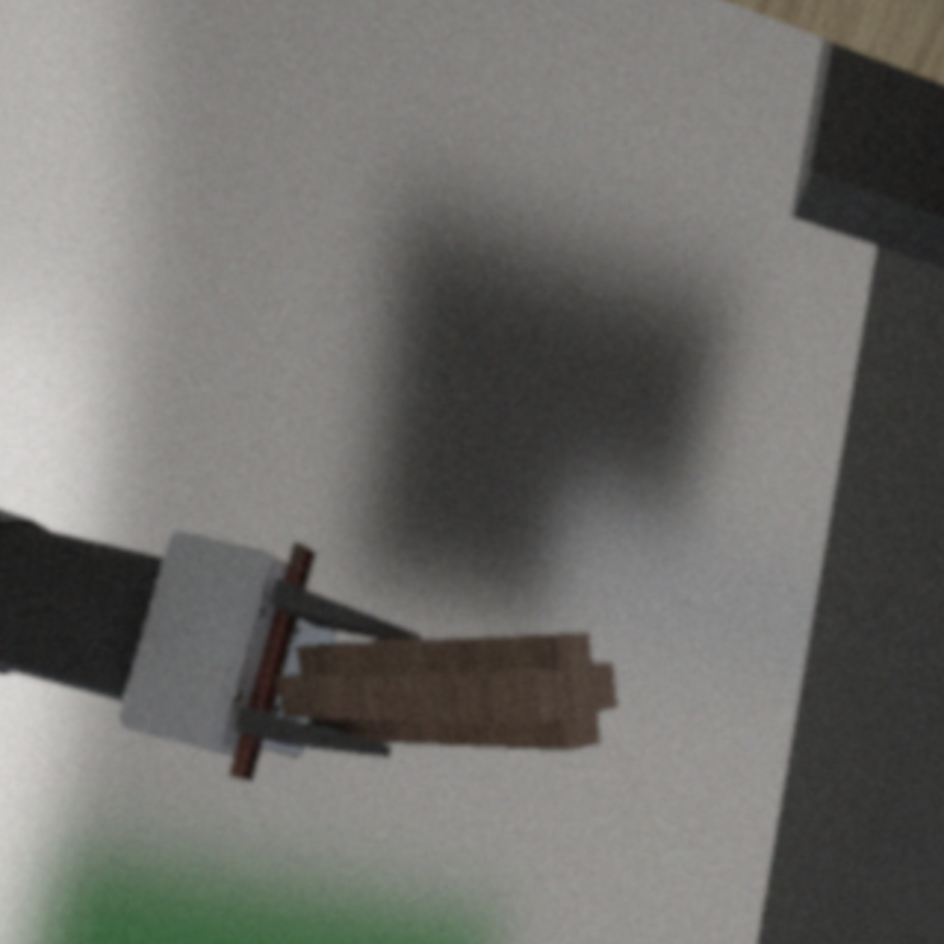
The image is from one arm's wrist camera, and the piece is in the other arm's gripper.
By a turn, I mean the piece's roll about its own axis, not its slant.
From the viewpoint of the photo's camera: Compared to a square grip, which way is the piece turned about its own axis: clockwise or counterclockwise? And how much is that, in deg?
24.4 degrees counterclockwise
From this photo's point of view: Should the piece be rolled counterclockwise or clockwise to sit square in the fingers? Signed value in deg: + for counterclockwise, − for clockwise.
-24.4
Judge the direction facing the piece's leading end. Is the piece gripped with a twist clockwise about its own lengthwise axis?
No
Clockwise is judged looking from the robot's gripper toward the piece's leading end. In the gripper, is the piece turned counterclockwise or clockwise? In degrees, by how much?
24.4 degrees clockwise
